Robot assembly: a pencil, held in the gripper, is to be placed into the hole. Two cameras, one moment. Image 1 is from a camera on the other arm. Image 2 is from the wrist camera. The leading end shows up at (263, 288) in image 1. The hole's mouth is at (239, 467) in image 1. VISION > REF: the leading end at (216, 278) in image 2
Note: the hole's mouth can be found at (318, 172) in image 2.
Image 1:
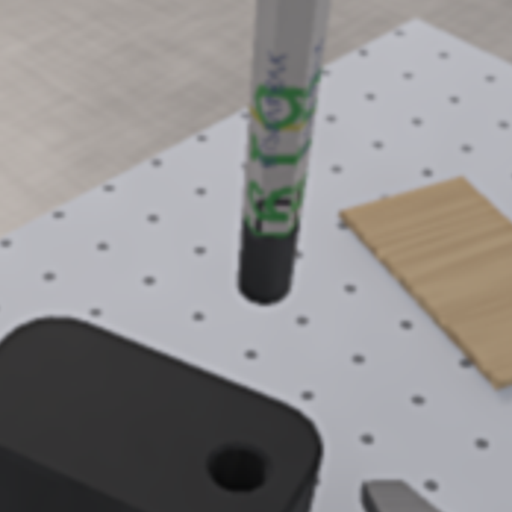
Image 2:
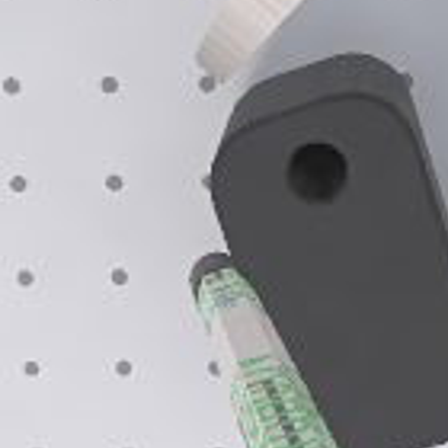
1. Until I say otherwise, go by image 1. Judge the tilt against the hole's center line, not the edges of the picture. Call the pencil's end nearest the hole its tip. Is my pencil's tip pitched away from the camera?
Yes.
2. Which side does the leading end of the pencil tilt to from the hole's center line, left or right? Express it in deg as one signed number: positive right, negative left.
1
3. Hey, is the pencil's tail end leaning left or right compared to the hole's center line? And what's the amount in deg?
Left, 1 deg
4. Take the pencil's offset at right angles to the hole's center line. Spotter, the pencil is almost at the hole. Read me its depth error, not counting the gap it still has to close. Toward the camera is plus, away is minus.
-18.6 mm
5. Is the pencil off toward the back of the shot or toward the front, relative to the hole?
Toward the back
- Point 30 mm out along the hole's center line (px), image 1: (258, 321)
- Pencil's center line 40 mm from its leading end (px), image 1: (287, 62)
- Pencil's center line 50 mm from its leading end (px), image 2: (245, 343)
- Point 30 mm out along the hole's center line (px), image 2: (313, 215)
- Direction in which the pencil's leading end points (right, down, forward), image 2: [-0.10, -0.29, 0.95]
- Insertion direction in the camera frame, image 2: [0.04, -0.38, 0.92]
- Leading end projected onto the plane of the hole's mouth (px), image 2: (225, 246)
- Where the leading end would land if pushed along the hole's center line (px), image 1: (251, 382)
